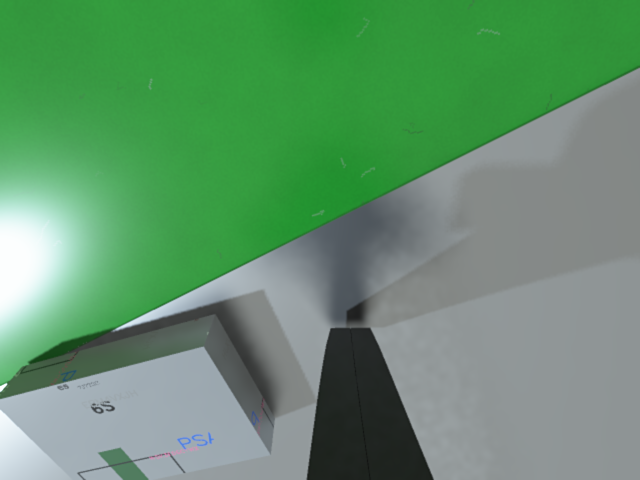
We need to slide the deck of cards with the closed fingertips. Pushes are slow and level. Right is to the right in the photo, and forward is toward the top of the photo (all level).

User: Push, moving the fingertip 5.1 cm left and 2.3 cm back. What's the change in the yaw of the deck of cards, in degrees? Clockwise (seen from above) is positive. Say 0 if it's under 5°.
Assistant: 0
